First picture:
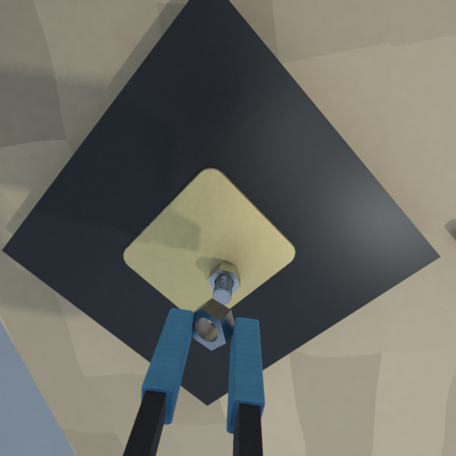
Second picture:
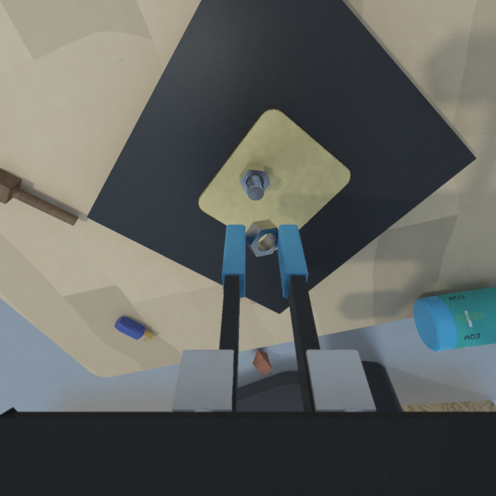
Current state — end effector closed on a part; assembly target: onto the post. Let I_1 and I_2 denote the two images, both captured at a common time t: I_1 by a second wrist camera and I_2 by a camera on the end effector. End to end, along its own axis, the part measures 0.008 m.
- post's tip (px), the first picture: (221,297)
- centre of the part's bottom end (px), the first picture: (217,317)
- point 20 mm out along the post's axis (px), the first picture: (217,324)
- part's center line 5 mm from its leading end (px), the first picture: (210,324)
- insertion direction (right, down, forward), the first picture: [0.08, -0.37, 0.93]
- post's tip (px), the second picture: (255,193)
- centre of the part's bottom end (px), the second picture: (258,233)
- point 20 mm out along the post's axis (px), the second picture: (257,212)
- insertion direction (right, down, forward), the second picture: [-0.03, -0.63, 0.78]
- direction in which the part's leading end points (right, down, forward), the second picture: [-0.45, -0.55, 0.70]
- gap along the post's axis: 26 mm
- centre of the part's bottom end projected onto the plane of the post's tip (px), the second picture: (256,207)
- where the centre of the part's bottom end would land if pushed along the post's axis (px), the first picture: (223,282)

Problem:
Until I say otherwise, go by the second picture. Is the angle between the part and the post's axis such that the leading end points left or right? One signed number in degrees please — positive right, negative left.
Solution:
-25

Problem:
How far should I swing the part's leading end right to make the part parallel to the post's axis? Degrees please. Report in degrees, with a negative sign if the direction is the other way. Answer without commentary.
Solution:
25

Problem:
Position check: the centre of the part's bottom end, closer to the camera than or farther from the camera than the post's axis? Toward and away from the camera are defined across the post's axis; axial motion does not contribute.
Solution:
farther

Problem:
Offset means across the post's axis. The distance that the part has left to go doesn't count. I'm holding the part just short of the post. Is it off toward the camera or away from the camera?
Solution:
It's off away from the camera.
